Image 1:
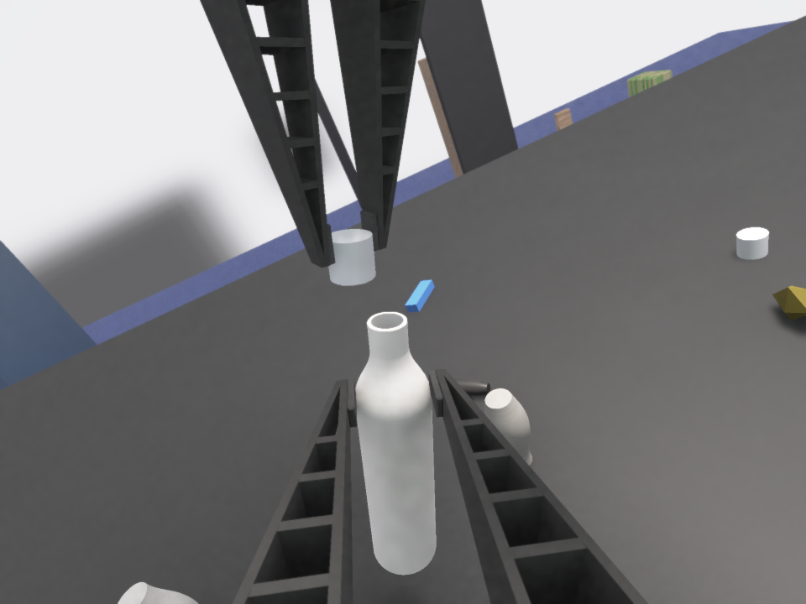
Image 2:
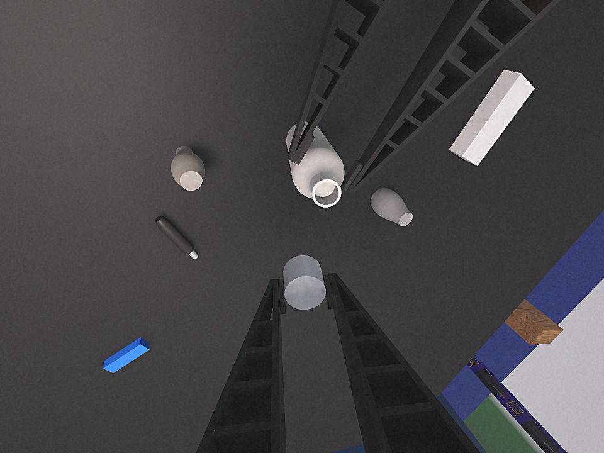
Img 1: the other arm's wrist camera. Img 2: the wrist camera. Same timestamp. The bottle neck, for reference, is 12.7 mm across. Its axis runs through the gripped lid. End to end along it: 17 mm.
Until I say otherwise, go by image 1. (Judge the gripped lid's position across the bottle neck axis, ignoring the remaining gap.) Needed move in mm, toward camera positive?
38.7 mm

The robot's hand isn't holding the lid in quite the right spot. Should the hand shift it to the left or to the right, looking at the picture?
It should shift it to the right.
